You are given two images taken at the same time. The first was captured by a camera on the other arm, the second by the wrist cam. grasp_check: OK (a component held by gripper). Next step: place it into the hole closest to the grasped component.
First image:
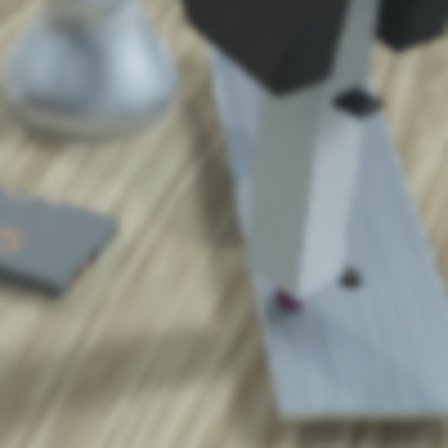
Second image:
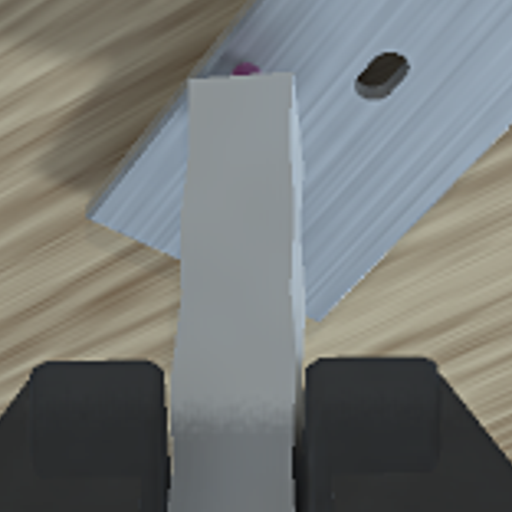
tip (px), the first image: [288, 302]
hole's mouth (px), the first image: [349, 277]
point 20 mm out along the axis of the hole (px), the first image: [374, 139]
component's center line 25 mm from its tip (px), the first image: [308, 124]
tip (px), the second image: [247, 84]
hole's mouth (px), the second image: [381, 76]
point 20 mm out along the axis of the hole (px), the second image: [400, 252]
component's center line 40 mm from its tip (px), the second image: [240, 473]
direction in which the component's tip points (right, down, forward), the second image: [0.01, -0.70, 0.71]
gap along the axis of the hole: 0 mm
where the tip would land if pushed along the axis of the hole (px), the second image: [247, 81]
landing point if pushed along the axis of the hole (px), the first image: [288, 305]
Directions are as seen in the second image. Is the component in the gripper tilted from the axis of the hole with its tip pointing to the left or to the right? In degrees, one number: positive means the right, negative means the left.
1
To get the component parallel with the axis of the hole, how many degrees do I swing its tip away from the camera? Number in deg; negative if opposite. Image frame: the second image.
-1
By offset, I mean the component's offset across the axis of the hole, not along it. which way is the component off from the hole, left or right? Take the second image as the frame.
left
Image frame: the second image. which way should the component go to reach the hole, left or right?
right
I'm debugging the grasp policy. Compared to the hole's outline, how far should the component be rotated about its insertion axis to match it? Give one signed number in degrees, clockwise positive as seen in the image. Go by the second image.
39°
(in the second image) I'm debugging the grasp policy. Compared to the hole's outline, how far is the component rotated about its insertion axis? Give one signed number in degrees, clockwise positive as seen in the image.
-39°
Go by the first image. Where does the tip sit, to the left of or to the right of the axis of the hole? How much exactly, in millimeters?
left, 7 mm
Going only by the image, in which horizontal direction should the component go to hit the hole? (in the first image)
Rightward
